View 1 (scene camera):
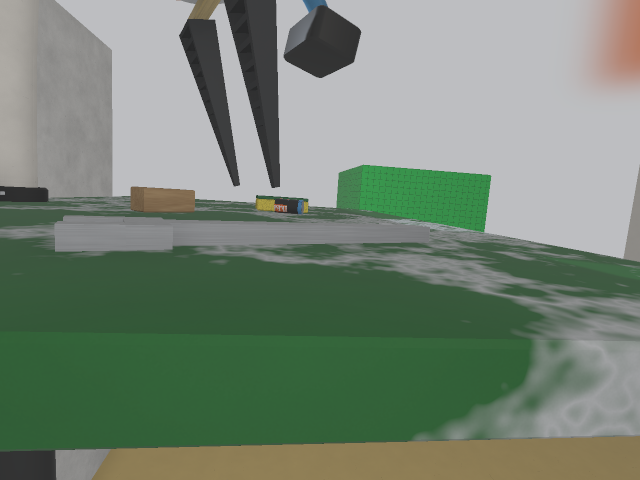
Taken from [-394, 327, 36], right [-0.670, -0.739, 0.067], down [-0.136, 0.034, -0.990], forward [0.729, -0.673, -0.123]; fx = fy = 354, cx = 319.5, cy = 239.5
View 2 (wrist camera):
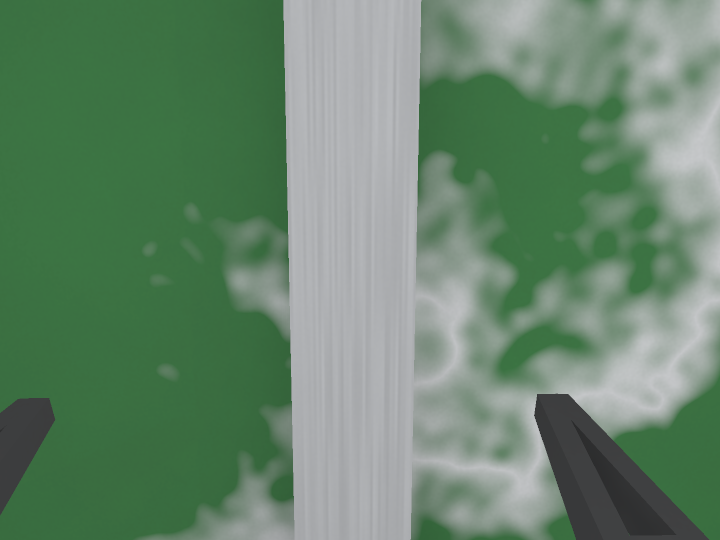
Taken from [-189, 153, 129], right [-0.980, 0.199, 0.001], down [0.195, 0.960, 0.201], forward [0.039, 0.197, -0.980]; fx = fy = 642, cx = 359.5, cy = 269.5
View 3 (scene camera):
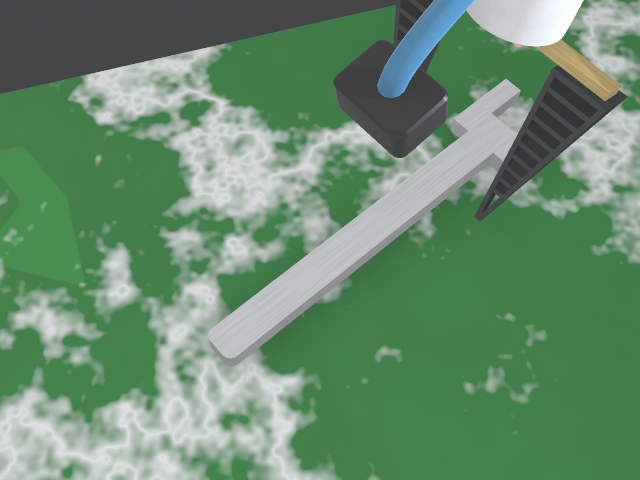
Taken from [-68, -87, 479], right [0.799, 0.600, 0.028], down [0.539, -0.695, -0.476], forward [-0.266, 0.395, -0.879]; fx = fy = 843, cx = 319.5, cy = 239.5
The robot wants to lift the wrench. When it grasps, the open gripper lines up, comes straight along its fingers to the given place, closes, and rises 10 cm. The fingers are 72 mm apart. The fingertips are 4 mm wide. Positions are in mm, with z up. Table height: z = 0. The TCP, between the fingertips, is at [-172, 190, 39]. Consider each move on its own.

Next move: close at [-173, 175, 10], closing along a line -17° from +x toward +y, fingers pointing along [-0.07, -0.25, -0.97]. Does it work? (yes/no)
yes

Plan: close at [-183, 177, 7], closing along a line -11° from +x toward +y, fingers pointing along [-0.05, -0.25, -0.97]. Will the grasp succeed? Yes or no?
Yes

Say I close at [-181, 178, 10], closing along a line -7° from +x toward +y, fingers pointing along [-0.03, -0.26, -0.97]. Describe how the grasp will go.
It's held firmly, and lifts cleanly.

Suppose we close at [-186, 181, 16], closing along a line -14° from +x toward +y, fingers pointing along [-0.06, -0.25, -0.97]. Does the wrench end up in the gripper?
No

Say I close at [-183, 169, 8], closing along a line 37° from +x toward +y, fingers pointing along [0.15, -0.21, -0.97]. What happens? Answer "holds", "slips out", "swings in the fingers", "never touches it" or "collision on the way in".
slips out

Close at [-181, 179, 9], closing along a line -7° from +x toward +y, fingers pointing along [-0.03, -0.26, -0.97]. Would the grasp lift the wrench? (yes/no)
yes

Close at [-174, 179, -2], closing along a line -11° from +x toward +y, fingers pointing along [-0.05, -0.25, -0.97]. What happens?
A finger hits the table on the way in.

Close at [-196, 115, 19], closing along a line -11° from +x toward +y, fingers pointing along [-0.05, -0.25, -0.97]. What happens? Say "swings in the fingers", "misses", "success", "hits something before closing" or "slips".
misses

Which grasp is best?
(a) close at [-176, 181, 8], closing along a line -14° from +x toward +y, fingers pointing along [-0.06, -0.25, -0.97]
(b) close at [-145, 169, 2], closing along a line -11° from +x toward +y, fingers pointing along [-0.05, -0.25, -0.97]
(a)

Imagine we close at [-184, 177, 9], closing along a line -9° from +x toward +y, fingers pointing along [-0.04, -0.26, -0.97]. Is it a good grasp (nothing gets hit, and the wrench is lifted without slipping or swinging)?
Yes
